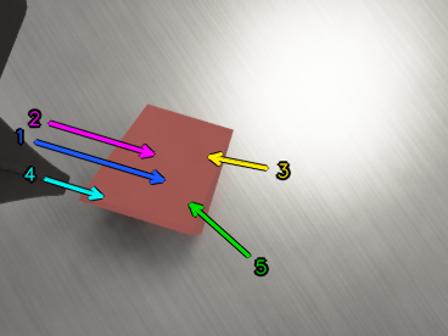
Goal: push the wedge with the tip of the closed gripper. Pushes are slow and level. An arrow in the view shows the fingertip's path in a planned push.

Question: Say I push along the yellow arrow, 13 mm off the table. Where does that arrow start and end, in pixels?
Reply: From [266, 168] to [210, 157]

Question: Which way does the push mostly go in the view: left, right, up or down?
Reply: left

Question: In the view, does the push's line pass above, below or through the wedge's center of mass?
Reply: Above it

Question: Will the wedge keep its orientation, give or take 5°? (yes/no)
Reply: no
